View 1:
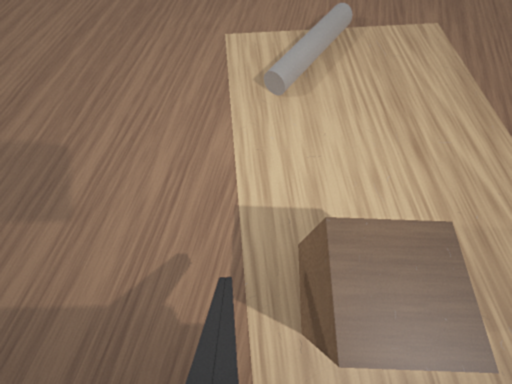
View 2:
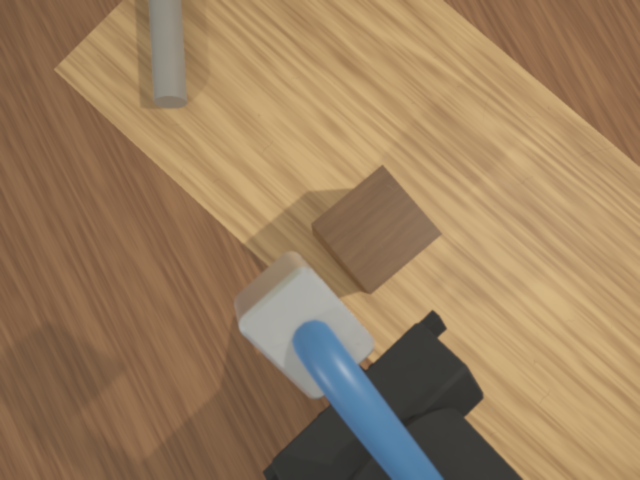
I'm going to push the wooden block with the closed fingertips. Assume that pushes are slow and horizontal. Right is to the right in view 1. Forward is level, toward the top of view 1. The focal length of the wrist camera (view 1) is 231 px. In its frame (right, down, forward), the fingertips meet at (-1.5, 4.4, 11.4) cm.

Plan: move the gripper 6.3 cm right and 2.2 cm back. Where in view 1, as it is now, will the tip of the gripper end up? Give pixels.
(362, 332)

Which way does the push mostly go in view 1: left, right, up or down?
right

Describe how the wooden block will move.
It slides, and turns counterclockwise by about 30° (seen from above).
